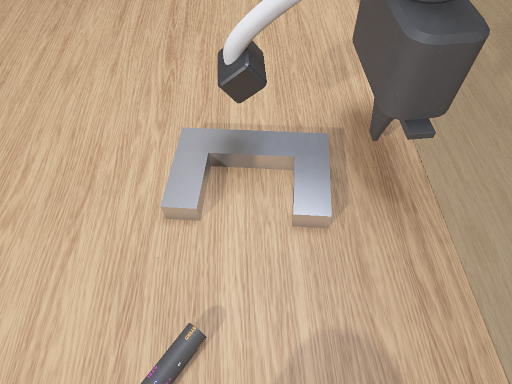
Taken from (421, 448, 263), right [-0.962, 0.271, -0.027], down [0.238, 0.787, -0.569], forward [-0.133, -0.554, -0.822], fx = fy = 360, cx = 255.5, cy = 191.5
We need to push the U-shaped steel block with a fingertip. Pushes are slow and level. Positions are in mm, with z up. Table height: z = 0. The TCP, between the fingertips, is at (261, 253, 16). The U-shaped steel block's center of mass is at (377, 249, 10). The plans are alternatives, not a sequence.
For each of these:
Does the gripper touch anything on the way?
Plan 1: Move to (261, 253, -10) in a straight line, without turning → Yes
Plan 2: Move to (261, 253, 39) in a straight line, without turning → No
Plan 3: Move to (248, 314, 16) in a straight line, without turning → No
